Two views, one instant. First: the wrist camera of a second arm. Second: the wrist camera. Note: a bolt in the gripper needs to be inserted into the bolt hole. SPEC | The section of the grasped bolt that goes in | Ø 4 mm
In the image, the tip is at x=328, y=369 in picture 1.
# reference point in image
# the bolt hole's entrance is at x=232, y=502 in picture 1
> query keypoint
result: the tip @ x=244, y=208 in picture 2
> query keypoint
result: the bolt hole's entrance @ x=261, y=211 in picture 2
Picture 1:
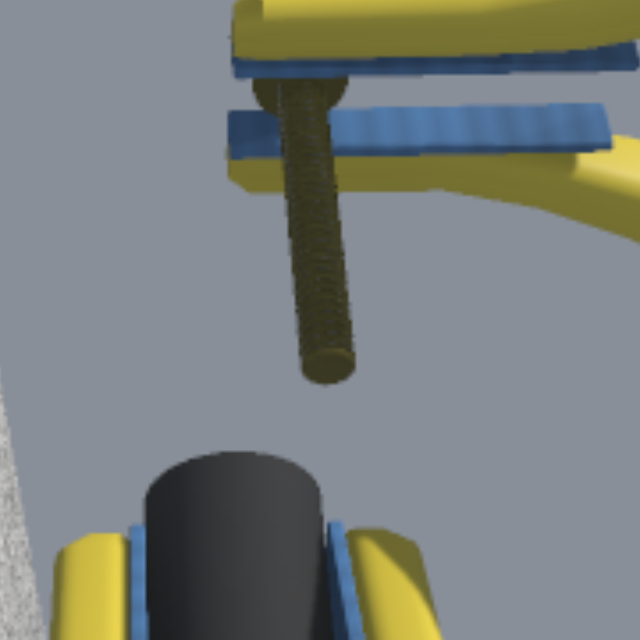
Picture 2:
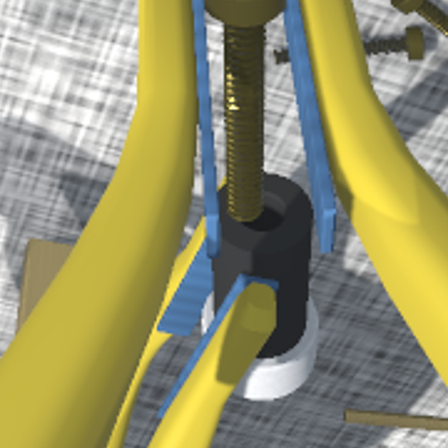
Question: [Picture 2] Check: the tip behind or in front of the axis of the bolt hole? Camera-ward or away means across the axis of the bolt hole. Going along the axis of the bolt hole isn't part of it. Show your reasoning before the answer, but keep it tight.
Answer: Picture 2: tip at x=244, y=208, bolt hole at x=261, y=211
Picture 1: tip at x=328, y=369, bolt hole at x=232, y=502
Let g be the gap along the axis, d the offset away from picture 2's camera, and s the offset to the right in picture 2
s ≈ -1.9 mm
In picture 2 it looks 0.2 mm out along the axis: 0.63 g + 0.77 d + 0.01 s = 0.2
In picture 1 it looks 8.9 mm out along the axis: 0.84 g - 0.01 d - 0.55 s = 8.9
Solving: g = 9.3 mm, d = -7.3 mm
Answer: In front
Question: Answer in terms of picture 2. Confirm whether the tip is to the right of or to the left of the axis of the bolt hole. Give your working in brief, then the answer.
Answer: Tip at x=244, y=208, bolt hole at x=261, y=211
Gap along the axis ≈ 9.2 mm
Pushed straight in, it lands at x=244, y=261
Its miss has a component of 16.8 px to the left
Scale that way ≈ 8.77 px/mm
Offset = 16.8 / 8.77 = 1.9 mm
Answer: Left
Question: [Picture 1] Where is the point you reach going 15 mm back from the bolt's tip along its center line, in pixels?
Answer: x=312, y=211
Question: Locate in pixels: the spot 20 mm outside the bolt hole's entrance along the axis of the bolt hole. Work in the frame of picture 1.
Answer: x=220, y=278
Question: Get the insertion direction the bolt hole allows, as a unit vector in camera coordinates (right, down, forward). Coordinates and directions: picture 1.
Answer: [0.02, 0.85, -0.53]
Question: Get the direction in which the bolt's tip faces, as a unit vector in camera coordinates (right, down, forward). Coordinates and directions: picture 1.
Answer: [0.02, 0.85, -0.53]
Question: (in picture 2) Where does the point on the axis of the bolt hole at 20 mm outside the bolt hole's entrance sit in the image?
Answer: x=263, y=87
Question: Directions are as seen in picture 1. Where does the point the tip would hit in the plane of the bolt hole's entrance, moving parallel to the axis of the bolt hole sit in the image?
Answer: x=339, y=479
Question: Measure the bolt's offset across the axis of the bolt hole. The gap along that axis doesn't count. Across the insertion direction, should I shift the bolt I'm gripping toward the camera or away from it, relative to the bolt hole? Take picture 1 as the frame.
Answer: I should shift it away from the camera.
